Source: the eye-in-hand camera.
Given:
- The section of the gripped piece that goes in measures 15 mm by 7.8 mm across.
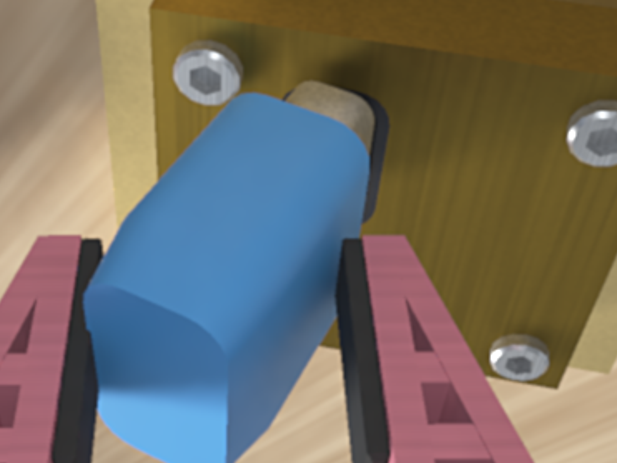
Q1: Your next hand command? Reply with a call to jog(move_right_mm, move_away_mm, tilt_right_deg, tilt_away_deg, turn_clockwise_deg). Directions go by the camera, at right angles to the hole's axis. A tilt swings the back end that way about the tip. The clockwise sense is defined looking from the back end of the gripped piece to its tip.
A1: jog(0.1, 3.2, 16, 0, 0)
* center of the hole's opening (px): (328, 160)
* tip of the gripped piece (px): (328, 152)
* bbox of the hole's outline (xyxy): [282, 90, 380, 223]
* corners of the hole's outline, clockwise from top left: (291, 90), (380, 104), (361, 223), (282, 210)
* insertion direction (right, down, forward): [0.19, -0.68, 0.70]
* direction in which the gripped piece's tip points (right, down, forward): [0.46, -0.59, 0.66]
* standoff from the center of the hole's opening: 2.5 mm
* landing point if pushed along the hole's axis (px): (332, 135)
